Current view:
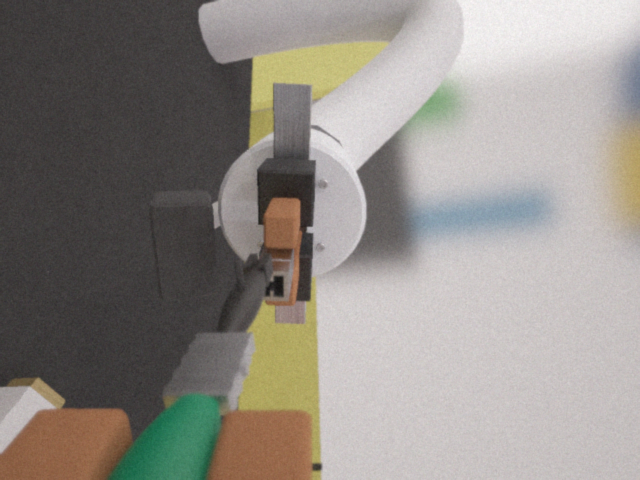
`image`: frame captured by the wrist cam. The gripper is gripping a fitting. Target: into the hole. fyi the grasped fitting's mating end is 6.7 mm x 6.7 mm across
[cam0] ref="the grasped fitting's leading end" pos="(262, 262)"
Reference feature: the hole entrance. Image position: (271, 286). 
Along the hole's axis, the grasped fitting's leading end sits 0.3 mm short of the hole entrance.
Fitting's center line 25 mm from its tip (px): (242, 305)
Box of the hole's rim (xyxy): [259, 275, 283, 296]
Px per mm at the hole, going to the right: 3.1
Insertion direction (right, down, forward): [-0.01, -0.36, 0.93]
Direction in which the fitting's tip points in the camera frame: [0.03, -0.36, 0.93]
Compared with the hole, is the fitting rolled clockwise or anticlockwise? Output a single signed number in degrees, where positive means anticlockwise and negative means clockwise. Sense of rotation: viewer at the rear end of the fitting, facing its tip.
5
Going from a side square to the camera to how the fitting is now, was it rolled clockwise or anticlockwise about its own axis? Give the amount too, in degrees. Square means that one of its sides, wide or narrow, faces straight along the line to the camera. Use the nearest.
28 degrees anticlockwise
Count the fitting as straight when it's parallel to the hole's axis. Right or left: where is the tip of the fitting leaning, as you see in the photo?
right
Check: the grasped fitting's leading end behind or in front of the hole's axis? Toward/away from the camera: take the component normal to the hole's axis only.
In front
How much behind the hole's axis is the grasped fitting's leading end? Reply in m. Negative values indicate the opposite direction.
-0.0075
